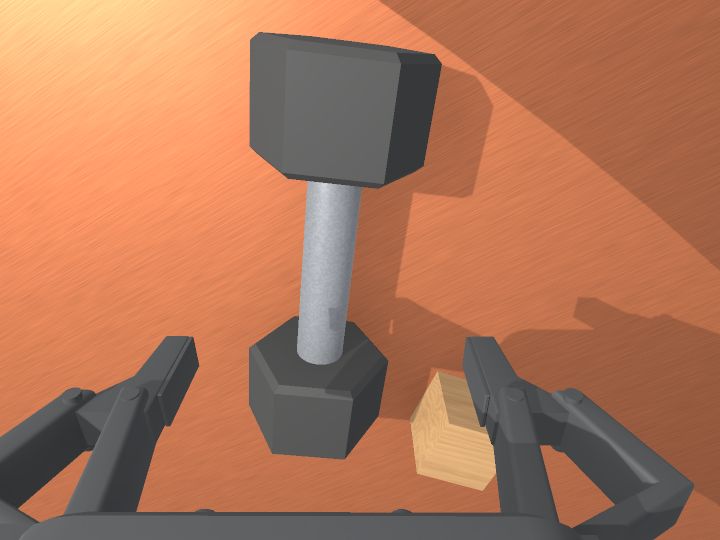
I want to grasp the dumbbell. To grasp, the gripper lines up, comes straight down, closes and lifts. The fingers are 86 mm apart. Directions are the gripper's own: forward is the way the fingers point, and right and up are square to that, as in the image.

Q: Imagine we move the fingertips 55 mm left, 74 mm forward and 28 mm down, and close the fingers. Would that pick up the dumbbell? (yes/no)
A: no
